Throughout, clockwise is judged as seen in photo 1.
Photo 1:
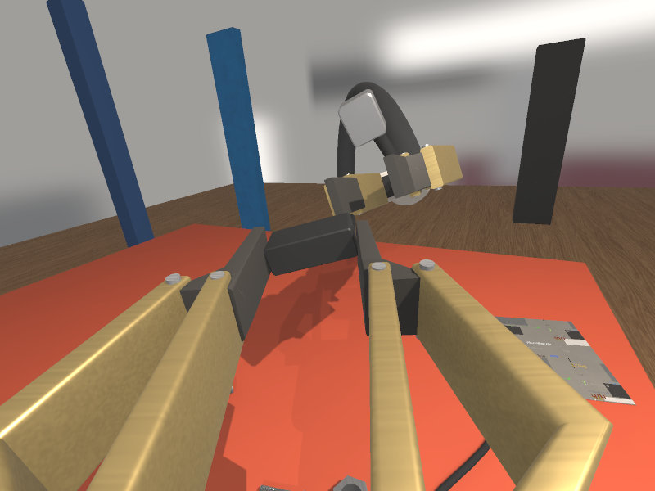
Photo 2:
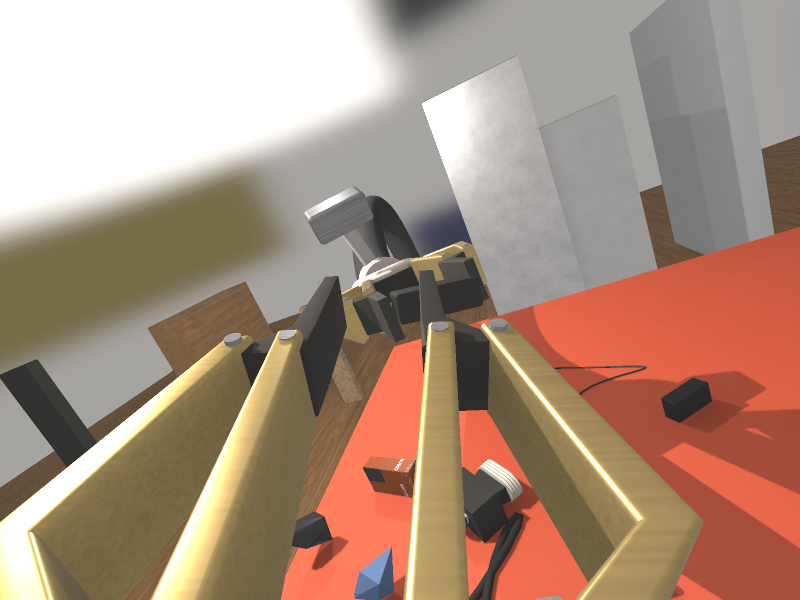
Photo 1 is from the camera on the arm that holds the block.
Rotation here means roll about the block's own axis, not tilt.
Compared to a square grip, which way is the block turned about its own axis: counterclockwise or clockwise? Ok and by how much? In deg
counterclockwise, 12°
